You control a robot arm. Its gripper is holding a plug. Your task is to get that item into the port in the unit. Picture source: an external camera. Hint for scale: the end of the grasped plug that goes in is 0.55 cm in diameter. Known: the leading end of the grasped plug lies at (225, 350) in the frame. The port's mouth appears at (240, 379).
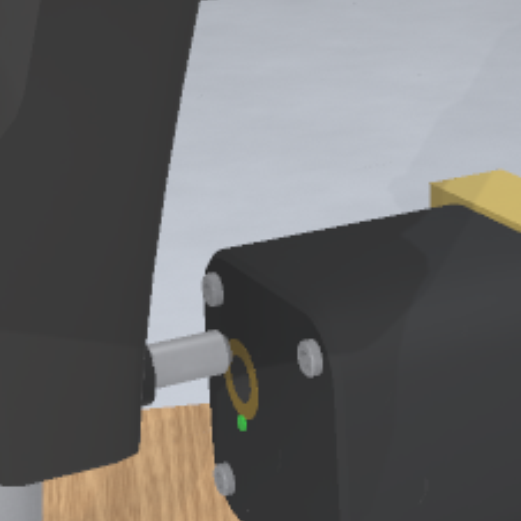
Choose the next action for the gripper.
Shift the plug 3.9 mm down in the image and 0.8 mm away from the camera. Then guide it straight in.
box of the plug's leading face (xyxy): [219, 334, 231, 365]
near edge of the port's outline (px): (249, 377)
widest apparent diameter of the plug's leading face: 31 px
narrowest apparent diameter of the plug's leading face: 11 px
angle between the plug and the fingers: 90°
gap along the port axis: 1.5 mm
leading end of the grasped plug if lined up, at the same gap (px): (229, 381)
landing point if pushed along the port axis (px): (236, 347)
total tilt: 0°
